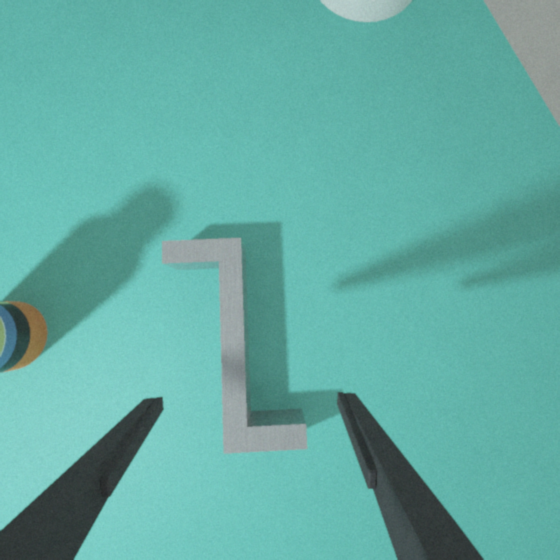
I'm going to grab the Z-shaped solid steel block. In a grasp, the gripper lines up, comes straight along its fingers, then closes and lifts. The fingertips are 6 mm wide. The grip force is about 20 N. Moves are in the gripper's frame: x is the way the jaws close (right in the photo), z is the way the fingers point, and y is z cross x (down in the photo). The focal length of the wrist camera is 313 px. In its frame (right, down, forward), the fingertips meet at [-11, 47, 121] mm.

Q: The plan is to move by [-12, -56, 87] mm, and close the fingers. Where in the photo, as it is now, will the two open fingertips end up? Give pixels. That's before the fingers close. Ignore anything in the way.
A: [185, 246] and [291, 244]

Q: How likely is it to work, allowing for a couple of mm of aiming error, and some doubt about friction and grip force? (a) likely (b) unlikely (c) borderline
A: b

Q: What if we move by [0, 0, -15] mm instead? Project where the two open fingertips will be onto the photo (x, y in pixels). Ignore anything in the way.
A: [148, 427] and [346, 422]
